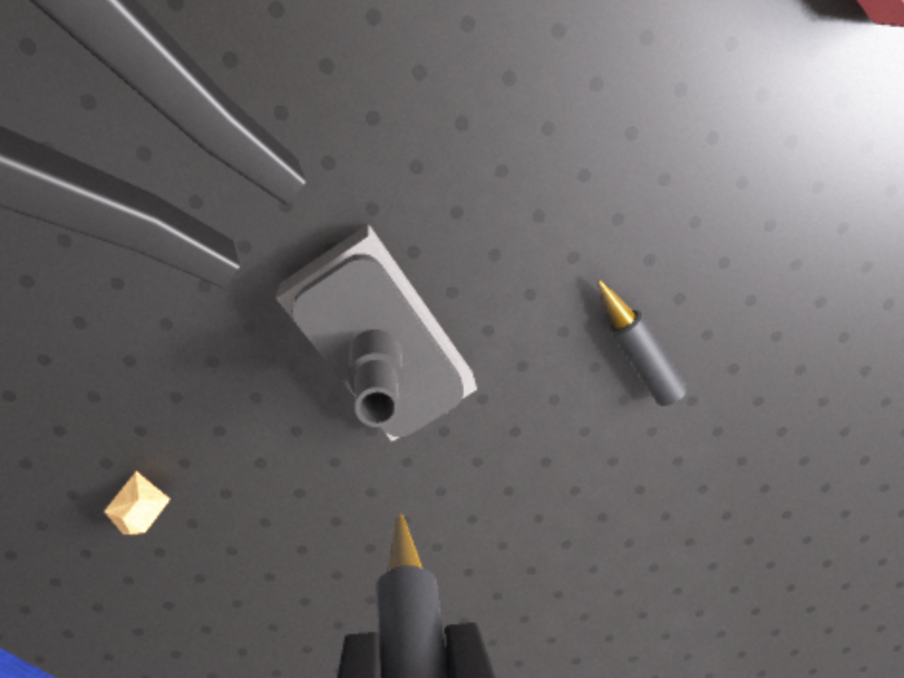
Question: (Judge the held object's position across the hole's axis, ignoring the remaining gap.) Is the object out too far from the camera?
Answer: No
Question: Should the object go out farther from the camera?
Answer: Yes
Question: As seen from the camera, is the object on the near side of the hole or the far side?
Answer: near
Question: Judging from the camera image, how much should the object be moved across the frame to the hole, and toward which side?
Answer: 4 mm toward the left
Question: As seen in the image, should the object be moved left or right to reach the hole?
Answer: Left
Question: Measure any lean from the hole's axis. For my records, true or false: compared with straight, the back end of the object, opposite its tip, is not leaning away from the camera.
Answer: False
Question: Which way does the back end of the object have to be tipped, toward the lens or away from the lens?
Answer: Toward the lens
